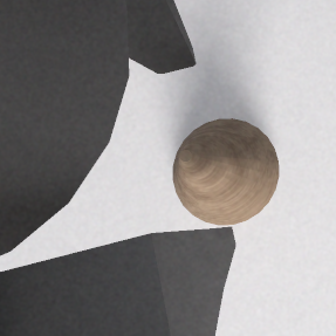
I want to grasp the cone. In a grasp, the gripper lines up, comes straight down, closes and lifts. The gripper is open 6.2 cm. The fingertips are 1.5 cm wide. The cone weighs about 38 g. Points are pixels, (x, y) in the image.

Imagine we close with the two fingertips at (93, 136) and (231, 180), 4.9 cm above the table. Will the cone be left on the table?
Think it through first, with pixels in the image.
Way in: clear.
The fingers overlap it by 2.3 cm from their tips.
Width at the pads: 1.9 cm
Once gripped, the pads press on it about 20° from head-on.
Weight: about 38 g
Center of mass: (217, 167), 0.2 cm horizontally from the middle of where it's gripped
The pads can hold that.
Answer: No.
